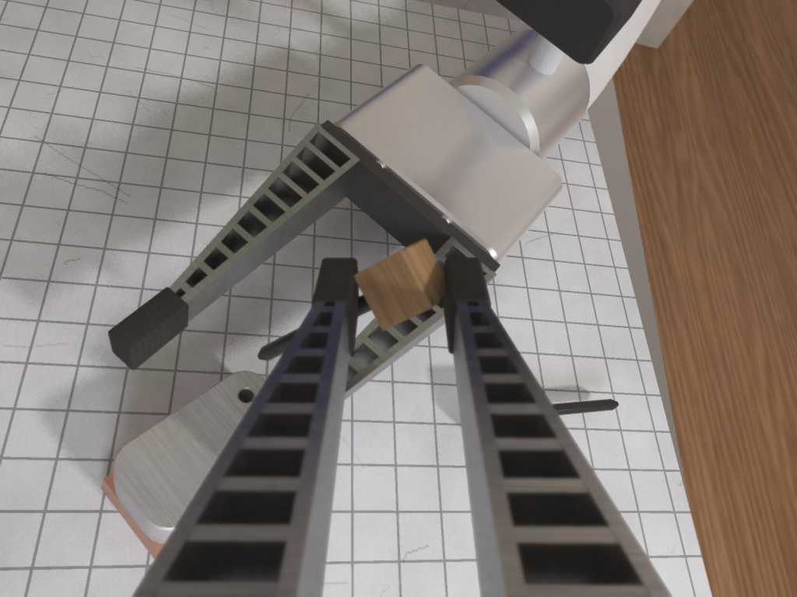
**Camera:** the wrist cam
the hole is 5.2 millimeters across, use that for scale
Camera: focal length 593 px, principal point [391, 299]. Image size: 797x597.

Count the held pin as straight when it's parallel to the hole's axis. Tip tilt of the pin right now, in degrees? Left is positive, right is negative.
+31°
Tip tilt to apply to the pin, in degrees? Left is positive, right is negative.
-31°
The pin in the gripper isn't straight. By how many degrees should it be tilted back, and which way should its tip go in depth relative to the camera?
8°, tip away from the camera
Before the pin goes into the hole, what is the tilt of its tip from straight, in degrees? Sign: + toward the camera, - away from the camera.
+8°
